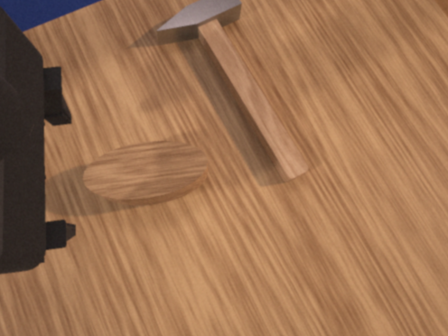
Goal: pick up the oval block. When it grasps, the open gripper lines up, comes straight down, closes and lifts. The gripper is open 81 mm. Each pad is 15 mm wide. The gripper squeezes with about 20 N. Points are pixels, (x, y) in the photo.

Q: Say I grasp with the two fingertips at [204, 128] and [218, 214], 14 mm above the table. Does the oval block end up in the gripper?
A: No.
